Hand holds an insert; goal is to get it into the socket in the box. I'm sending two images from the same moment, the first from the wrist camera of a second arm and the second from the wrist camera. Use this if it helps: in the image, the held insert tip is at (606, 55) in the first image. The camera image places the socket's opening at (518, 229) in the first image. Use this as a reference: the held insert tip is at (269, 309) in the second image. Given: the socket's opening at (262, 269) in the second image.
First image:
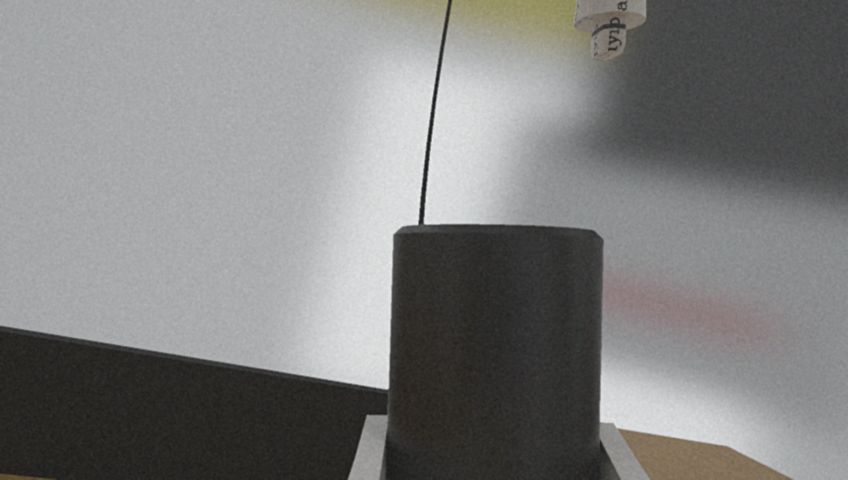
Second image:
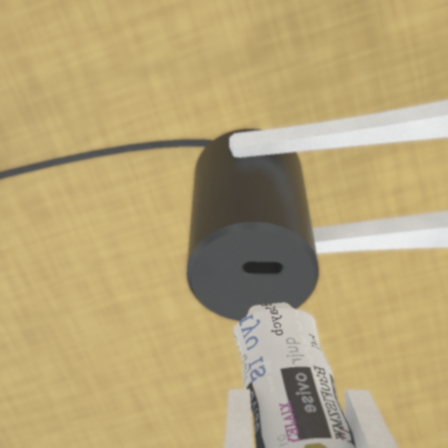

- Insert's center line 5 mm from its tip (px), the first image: (608, 25)
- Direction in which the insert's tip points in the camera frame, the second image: [-0.09, -0.59, 0.81]
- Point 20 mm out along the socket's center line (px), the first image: (521, 111)
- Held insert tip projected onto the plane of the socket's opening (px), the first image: (603, 231)

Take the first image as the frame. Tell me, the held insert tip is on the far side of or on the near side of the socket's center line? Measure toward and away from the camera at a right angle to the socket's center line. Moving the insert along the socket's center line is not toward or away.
Far side

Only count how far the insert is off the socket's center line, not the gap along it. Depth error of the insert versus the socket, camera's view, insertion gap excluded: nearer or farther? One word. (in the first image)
farther
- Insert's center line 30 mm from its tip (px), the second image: (301, 429)

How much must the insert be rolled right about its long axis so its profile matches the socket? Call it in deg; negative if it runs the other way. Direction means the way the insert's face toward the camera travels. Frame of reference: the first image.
-2

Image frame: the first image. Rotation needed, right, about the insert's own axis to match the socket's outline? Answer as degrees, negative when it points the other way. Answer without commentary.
-2

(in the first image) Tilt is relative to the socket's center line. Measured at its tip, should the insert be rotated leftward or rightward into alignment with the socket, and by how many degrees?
Rightward, 2°

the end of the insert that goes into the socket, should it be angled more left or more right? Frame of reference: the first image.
right

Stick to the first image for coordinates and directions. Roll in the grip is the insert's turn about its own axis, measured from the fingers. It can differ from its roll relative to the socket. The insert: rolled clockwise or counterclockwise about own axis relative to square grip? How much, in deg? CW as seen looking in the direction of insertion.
0°
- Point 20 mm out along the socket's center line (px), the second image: (266, 323)

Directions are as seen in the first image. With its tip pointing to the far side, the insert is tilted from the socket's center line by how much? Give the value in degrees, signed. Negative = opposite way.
8
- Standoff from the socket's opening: 0.030 m
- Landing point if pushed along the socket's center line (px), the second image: (263, 225)

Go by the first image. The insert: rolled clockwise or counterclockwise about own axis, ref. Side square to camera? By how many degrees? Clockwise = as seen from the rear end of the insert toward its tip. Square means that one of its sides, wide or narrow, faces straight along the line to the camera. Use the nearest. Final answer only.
Counterclockwise, 16°

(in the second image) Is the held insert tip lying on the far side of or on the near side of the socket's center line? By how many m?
Near side, 0.014 m

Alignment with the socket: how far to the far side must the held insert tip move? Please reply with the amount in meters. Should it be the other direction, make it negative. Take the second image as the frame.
0.014
